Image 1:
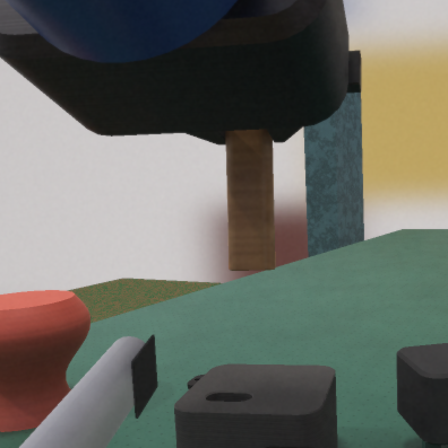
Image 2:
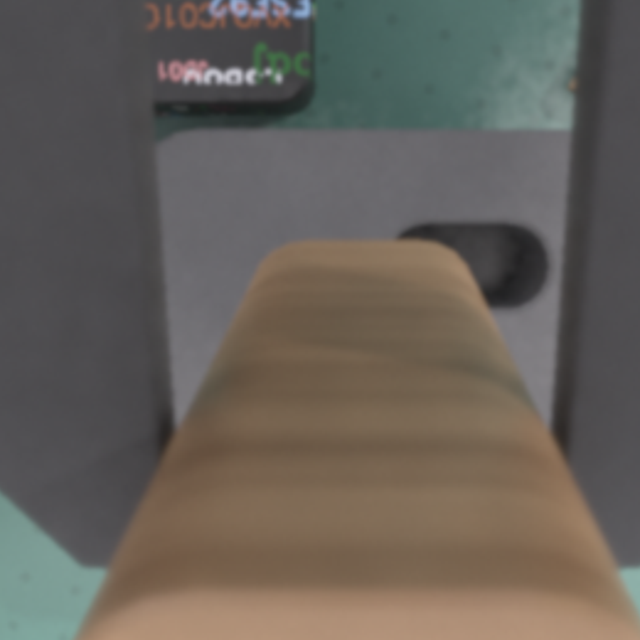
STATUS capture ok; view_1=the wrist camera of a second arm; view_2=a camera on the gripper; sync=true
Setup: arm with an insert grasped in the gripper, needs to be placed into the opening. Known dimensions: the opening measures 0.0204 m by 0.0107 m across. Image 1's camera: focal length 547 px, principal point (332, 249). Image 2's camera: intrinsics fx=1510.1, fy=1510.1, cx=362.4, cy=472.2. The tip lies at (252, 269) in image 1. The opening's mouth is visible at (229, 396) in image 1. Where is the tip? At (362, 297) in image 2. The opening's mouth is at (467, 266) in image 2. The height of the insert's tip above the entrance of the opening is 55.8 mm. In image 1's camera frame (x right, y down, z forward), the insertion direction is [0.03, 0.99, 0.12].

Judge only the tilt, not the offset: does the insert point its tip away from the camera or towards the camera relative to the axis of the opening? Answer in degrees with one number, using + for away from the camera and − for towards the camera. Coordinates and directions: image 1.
-5

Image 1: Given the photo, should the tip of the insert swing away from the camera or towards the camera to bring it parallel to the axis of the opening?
away

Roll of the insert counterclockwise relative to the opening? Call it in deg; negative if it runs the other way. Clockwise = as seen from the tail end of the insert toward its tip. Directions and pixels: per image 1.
0

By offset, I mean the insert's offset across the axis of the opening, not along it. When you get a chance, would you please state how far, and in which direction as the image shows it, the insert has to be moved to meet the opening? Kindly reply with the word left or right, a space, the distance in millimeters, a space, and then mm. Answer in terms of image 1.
left 12.5 mm

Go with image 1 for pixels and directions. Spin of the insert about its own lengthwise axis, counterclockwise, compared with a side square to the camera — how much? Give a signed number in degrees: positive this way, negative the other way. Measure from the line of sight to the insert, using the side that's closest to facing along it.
-16

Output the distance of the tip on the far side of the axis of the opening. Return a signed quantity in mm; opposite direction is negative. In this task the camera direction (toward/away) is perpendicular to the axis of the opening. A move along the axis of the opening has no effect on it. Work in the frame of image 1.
-3.5

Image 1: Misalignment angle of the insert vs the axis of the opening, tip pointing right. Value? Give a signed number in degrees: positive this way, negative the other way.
-1
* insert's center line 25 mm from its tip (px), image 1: (250, 210)
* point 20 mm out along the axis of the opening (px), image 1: (226, 351)
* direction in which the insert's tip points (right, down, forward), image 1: [0.02, 1.00, 0.02]
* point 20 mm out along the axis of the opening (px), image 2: (479, 274)
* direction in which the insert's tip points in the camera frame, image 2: [0.00, -0.27, 0.96]
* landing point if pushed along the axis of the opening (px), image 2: (363, 270)
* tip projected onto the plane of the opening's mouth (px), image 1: (258, 396)
